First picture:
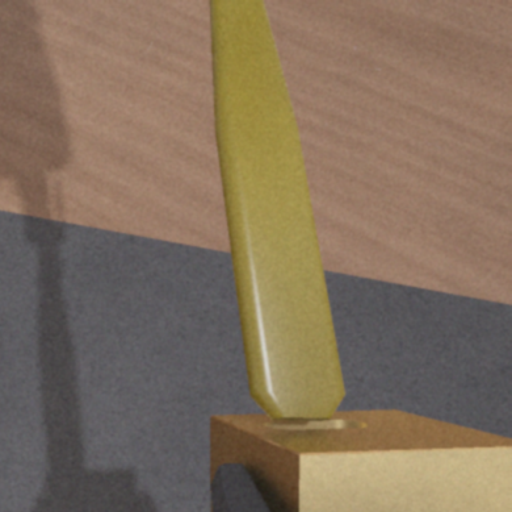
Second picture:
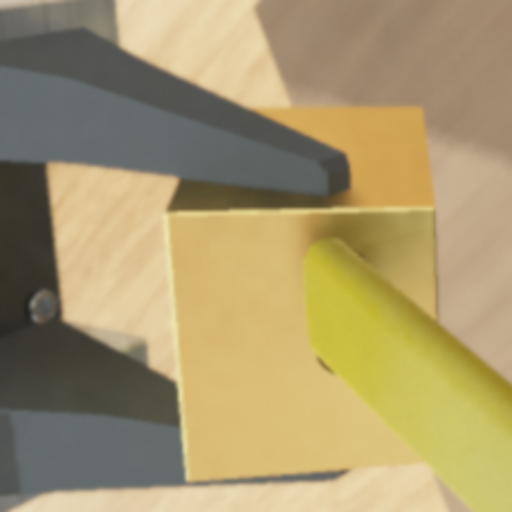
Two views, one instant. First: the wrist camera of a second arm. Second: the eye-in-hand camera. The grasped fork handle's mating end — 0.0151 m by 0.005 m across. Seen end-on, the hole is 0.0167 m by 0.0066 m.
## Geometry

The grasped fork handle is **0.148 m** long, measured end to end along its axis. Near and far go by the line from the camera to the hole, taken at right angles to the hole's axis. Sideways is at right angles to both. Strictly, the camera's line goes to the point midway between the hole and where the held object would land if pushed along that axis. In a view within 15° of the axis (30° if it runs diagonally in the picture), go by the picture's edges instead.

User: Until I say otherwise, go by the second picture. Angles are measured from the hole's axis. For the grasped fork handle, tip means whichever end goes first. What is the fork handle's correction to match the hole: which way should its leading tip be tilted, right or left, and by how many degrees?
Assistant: Right, 21 degrees
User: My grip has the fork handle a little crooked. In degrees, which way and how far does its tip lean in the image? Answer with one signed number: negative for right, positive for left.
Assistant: 21°
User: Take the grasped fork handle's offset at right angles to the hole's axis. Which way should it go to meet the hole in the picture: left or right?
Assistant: Right
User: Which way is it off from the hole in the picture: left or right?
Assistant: Left
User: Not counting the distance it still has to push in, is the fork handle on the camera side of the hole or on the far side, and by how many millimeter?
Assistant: On the camera side, 4 mm.
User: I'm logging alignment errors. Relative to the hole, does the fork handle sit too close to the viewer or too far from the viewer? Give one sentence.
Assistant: It sits too close to the viewer.
